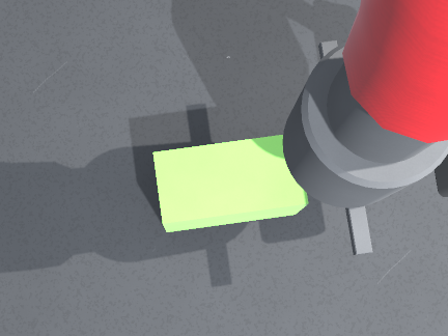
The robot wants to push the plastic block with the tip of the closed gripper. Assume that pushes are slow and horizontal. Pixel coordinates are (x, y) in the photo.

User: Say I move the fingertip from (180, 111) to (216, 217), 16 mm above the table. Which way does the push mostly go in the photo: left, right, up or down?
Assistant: down

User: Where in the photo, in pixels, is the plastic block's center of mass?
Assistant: (228, 185)

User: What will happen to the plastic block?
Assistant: It slides, and turns counterclockwise by about 50° (seen from above).
